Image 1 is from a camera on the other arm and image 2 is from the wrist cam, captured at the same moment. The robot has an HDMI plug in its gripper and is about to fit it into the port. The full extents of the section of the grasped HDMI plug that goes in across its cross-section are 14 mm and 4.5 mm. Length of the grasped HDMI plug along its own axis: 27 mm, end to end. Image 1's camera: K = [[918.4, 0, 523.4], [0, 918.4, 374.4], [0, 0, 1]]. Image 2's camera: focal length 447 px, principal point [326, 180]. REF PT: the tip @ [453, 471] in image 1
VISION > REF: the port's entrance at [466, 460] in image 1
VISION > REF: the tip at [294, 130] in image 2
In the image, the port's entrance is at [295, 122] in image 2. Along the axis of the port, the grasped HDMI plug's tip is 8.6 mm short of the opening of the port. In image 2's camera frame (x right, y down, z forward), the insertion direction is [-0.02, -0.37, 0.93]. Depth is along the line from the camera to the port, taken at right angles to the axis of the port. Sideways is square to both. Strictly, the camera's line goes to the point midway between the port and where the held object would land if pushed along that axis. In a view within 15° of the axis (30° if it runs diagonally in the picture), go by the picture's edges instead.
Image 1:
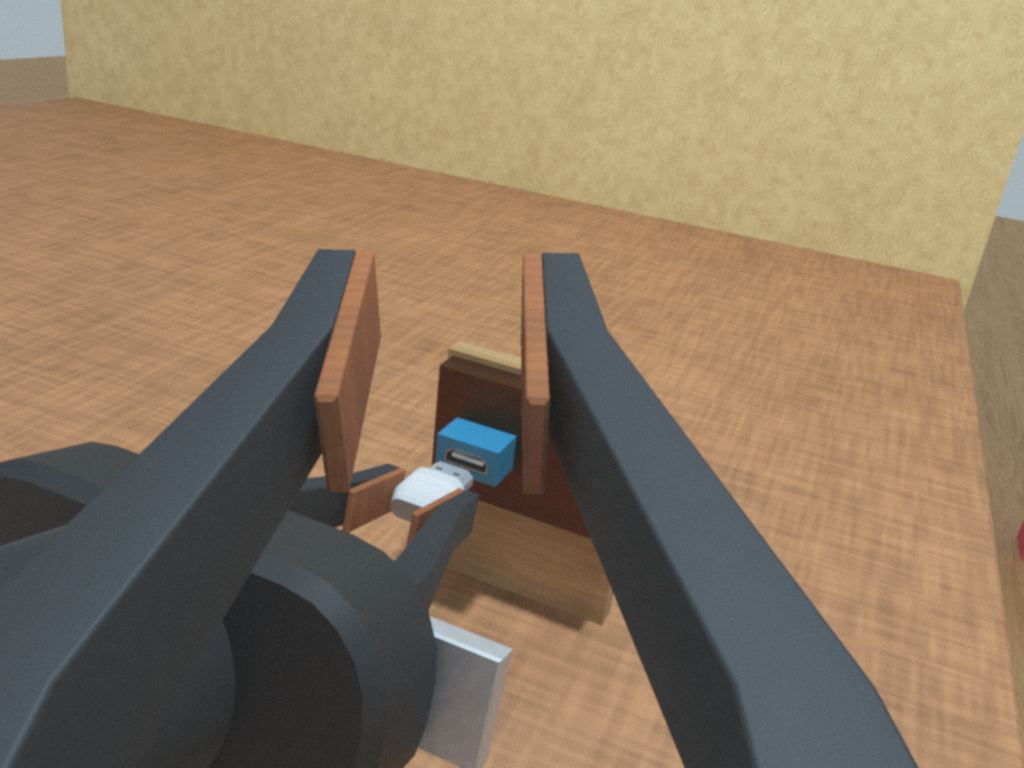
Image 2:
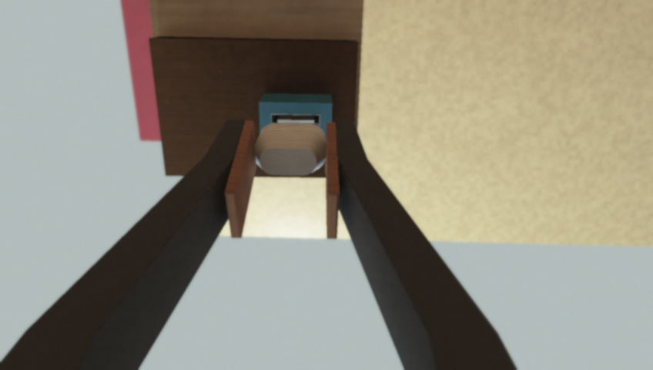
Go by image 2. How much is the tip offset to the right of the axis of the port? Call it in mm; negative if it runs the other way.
0.0
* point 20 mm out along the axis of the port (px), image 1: [436, 487]
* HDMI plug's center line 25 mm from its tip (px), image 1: [413, 508]
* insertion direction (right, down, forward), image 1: [0.40, -0.34, 0.85]
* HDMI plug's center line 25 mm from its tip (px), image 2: [288, 158]
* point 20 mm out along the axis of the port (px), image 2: [292, 142]
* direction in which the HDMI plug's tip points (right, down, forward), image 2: [-0.02, -0.37, 0.93]
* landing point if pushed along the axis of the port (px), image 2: [295, 122]
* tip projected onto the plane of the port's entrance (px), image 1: [466, 460]
